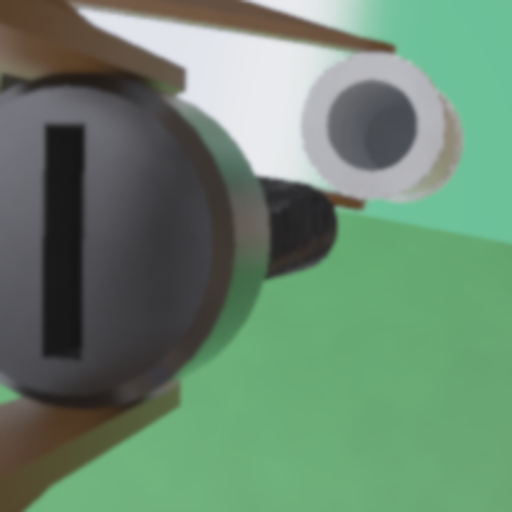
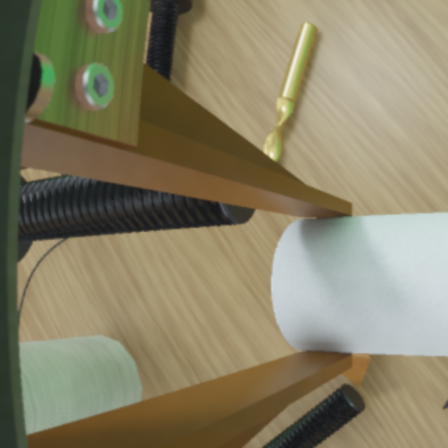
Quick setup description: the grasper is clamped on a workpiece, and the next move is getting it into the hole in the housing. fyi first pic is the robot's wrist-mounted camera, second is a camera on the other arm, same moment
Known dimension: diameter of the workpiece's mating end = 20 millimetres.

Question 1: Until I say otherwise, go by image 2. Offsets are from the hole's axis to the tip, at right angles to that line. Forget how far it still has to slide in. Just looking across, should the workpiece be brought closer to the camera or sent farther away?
farther away
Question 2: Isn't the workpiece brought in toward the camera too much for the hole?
Yes
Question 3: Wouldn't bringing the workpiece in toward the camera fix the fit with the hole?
No
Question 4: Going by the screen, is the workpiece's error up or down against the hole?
The error is up on the screen.
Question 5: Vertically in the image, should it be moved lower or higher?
Lower
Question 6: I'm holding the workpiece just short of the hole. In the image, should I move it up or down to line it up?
down
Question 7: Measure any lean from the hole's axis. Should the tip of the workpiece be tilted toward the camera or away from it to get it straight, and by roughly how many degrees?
Toward the camera, 2°
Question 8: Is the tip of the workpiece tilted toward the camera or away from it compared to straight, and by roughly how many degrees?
Away from the camera, 2°
